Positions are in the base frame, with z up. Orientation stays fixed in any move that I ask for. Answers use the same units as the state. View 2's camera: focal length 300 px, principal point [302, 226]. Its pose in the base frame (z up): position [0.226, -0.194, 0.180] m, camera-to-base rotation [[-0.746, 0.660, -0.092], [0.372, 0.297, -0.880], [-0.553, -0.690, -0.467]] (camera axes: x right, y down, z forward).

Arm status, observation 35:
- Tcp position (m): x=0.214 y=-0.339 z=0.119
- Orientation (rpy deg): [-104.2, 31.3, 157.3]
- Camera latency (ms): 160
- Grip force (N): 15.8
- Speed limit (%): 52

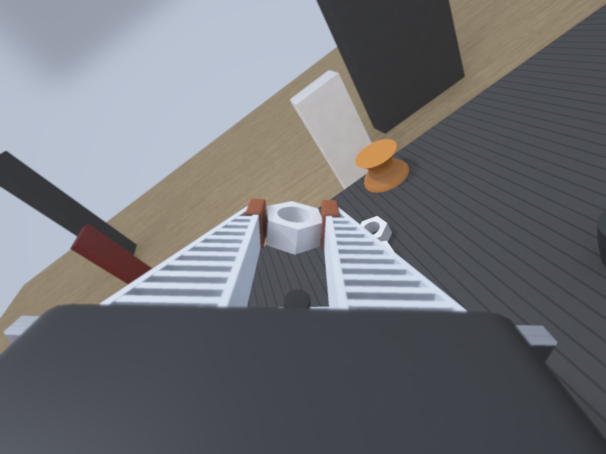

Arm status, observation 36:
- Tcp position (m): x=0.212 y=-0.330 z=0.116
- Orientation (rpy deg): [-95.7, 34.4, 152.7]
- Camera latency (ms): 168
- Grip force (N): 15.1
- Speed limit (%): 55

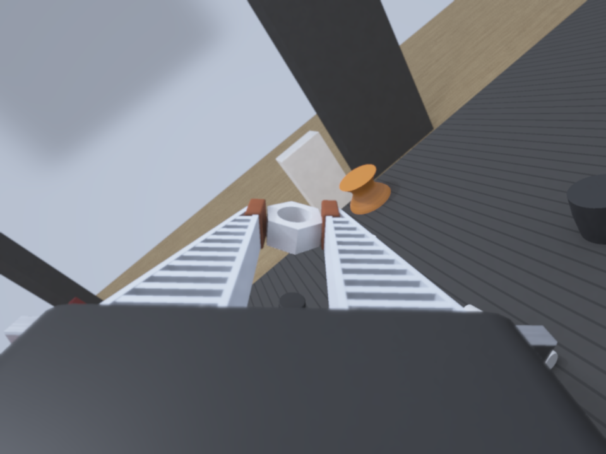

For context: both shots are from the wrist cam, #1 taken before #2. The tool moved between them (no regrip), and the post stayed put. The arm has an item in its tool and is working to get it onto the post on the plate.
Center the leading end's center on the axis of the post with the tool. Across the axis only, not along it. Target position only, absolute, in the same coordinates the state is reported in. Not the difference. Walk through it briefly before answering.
Now at x=0.212 y=-0.330 z=0.116
Move by x=0.000 y=-0.001 z=0.000
x: 0.212 + 0.000 = 0.212
y: -0.330 - 0.001 = -0.331
z: 0.116 + 0.000 = 0.116
So: x=0.212 y=-0.331 z=0.116

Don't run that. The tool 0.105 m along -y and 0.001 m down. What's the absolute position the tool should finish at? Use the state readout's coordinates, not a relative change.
x=0.212 y=-0.435 z=0.115
